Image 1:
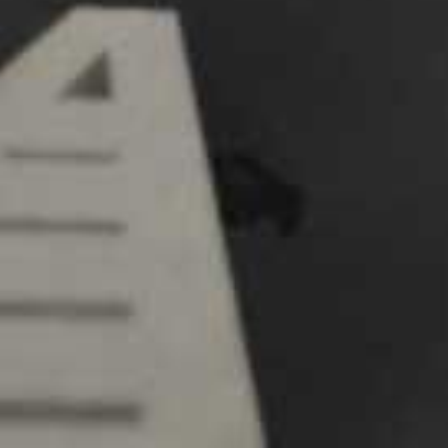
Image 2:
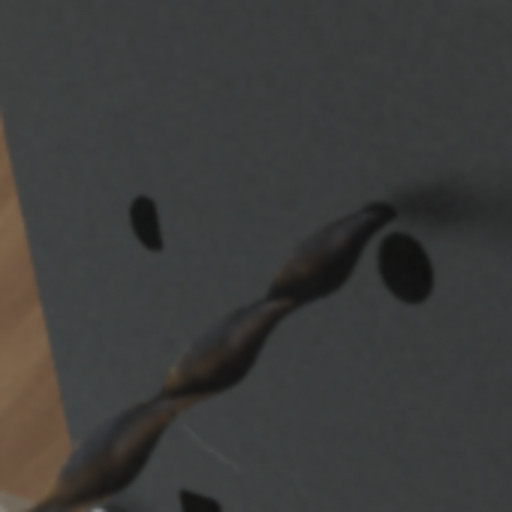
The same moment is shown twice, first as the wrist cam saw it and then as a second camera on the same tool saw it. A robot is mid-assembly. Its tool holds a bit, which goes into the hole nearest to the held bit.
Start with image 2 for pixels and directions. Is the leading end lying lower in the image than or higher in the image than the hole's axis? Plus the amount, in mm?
higher, 4.4 mm
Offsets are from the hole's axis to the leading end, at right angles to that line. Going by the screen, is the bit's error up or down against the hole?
The error is up on the screen.
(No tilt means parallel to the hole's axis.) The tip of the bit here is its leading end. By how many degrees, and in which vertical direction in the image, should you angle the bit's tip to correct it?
17° down
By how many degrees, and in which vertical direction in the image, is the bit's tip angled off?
17° up
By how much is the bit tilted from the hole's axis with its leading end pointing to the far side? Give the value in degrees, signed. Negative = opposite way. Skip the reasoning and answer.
-10
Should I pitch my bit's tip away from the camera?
Yes.
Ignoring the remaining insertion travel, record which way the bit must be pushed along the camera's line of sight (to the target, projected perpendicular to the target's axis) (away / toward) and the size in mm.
Away, 1.5 mm
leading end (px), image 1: (291, 212)
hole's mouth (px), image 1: (233, 189)
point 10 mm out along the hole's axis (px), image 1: (232, 199)
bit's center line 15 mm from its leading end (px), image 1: (233, 192)
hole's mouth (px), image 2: (405, 268)
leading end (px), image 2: (379, 212)
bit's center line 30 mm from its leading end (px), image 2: (75, 490)
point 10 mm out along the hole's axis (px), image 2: (308, 311)
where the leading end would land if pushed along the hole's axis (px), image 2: (394, 206)
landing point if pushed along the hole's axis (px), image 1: (290, 210)
